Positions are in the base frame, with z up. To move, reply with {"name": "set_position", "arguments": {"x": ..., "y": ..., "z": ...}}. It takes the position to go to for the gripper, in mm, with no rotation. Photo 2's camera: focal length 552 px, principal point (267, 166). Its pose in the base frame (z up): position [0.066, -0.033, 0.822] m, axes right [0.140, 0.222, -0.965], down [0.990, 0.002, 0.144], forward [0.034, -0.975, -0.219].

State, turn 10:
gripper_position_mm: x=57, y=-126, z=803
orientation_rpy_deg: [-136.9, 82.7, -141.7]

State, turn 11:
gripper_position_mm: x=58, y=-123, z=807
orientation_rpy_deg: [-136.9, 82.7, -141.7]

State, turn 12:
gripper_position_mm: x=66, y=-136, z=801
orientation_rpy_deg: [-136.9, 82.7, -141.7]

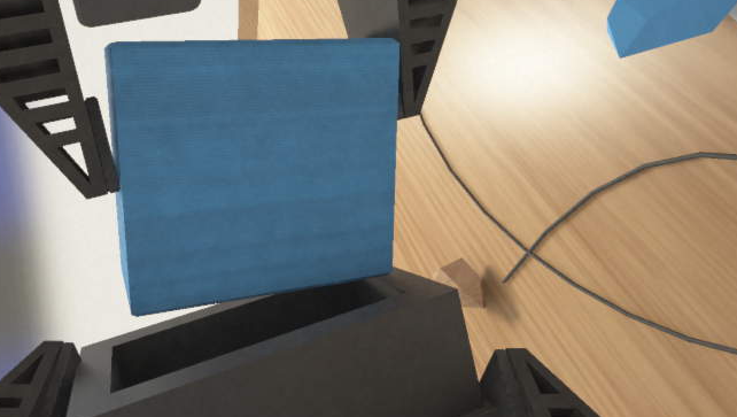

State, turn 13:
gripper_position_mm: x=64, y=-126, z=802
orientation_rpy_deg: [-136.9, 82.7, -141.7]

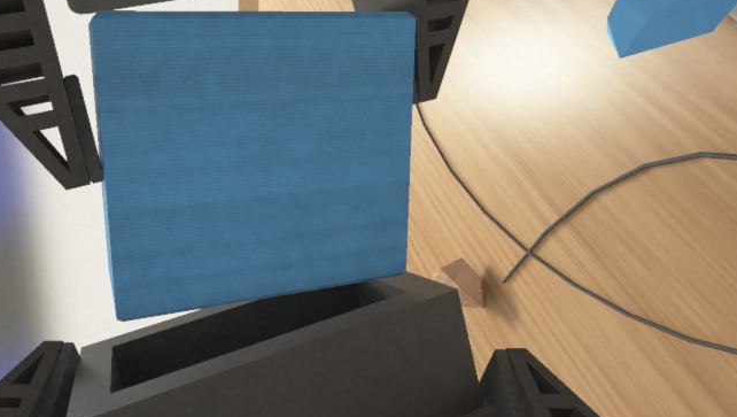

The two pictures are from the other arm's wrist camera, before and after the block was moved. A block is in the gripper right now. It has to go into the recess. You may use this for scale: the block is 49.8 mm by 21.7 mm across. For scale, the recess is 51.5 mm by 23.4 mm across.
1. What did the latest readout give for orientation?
[-136.9, 82.7, -141.7]
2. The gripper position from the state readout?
x=64, y=-126, z=802
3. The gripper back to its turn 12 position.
{"name": "set_position", "arguments": {"x": 66, "y": -136, "z": 801}}
